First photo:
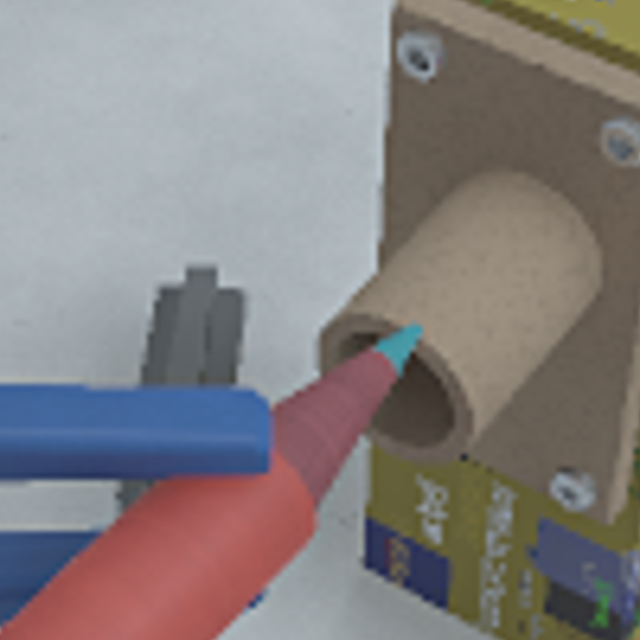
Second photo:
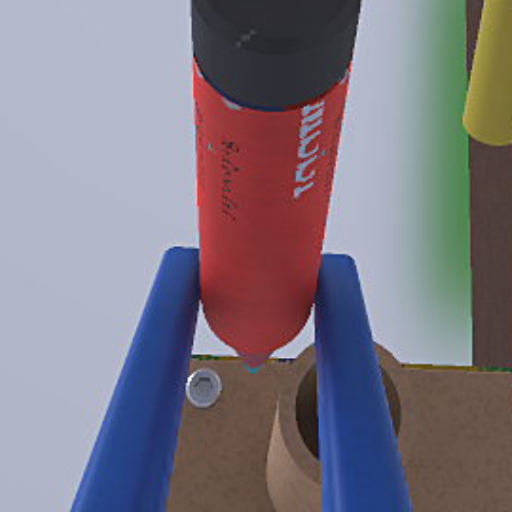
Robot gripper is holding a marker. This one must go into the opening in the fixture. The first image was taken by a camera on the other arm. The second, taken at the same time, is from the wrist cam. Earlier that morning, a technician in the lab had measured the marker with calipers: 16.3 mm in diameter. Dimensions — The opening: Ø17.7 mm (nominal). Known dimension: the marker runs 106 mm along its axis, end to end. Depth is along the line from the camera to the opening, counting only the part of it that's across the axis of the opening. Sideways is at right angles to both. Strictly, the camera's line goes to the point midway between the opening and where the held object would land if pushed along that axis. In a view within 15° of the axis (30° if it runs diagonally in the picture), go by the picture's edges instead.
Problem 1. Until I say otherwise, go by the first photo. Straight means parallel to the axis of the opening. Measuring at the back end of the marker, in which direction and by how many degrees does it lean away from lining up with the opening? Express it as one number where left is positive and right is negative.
+2°

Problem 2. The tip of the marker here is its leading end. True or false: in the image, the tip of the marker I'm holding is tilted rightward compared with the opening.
True

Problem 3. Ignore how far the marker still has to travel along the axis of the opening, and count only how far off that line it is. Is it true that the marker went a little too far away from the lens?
No

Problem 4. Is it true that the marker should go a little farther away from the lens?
Yes
